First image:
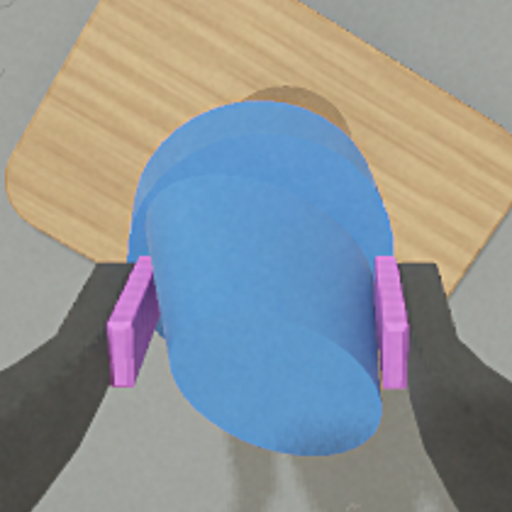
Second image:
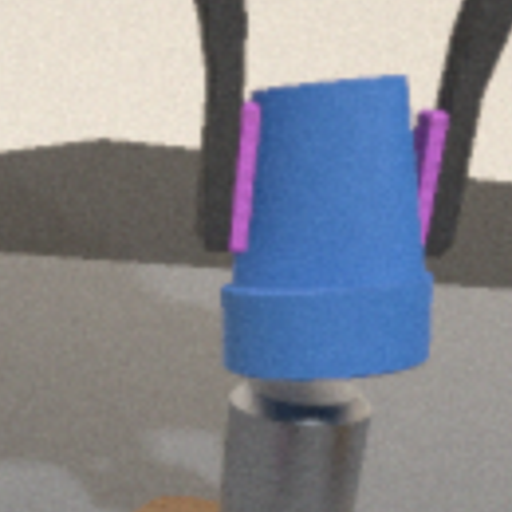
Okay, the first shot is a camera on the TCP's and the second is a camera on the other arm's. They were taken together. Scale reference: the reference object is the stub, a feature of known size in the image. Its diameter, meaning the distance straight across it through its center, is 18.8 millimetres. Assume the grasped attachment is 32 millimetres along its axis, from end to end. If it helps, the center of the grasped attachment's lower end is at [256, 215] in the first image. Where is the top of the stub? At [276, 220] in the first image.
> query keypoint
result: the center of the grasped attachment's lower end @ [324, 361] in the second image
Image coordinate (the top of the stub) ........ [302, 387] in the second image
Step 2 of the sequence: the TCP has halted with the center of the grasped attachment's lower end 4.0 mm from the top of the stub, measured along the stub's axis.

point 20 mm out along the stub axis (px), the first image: [266, 289]
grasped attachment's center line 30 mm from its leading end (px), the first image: [276, 374]
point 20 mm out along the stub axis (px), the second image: [325, 226]
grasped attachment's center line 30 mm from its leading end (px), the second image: [327, 99]
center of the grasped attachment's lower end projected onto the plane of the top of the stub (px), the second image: [319, 392]
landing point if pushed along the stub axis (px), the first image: [259, 204]

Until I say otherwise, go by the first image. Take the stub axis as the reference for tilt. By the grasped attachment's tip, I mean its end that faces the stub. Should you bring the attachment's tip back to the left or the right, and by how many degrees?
The right, 7°

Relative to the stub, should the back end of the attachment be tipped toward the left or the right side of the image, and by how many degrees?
Toward the left side, 7 degrees

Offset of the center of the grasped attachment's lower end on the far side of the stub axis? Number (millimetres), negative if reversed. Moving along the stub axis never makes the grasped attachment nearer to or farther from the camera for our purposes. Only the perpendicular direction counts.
-2

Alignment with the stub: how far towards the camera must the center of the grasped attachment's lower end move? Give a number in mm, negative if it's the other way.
-2

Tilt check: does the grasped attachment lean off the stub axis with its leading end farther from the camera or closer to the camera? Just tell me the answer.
closer

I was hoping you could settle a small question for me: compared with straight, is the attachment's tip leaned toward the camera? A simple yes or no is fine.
Yes

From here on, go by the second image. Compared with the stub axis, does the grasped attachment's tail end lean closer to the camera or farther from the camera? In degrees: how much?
farther, 5 deg

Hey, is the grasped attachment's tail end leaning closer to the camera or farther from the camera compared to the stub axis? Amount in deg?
farther, 5 deg
